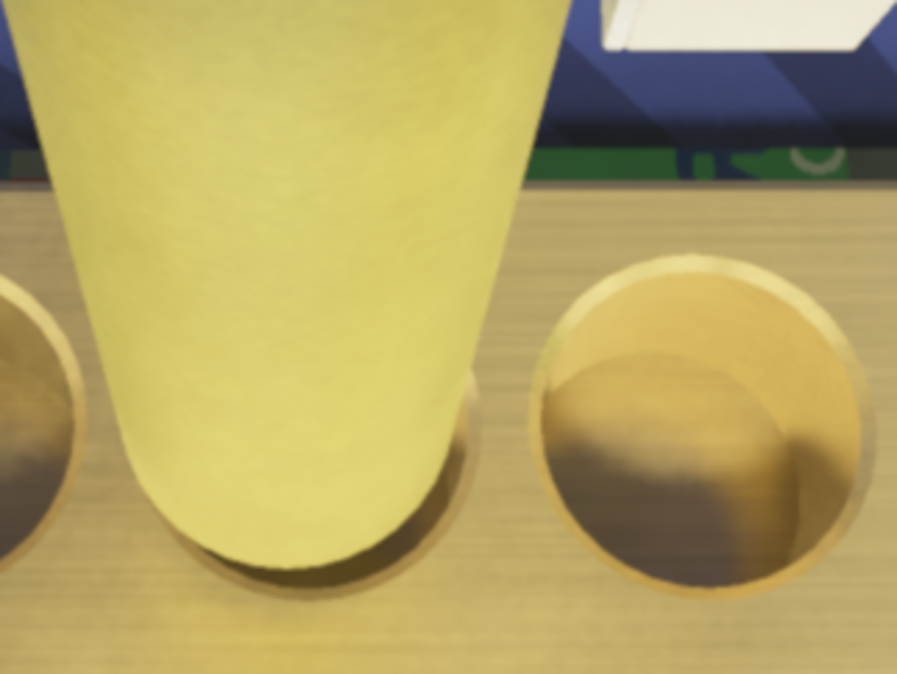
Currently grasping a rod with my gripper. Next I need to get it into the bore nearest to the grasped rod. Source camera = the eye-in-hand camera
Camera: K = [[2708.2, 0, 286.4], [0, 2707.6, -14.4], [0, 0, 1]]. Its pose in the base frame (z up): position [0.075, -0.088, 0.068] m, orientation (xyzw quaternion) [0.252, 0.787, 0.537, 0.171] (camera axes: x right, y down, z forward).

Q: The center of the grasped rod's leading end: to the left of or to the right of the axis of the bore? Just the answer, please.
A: left
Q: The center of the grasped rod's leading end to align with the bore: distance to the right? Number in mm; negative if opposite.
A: 1
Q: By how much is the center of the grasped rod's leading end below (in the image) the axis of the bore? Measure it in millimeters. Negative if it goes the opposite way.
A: 1
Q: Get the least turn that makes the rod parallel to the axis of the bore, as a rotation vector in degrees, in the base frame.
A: [0, 0, 0]
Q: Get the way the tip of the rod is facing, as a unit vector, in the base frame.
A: [0.58, 0.81, 0.00]
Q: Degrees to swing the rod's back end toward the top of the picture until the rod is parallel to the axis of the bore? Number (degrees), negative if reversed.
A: 0.3
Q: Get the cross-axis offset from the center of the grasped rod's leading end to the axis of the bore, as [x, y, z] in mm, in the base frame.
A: [-1.1, 0.8, -0.6]
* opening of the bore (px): (307, 424)
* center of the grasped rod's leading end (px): (286, 397)
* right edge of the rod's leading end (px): (454, 397)
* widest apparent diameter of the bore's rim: 321 px
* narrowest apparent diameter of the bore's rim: 316 px
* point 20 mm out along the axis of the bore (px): (310, 353)
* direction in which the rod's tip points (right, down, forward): [0.00, 0.36, 0.93]
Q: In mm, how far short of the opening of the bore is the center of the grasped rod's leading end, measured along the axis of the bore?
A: Hard to tell from nearly end-on: about 0 to 20 mm. A look from the side would settle it.
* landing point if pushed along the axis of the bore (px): (286, 433)
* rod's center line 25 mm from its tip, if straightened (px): (287, 295)
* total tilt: 0.3 deg
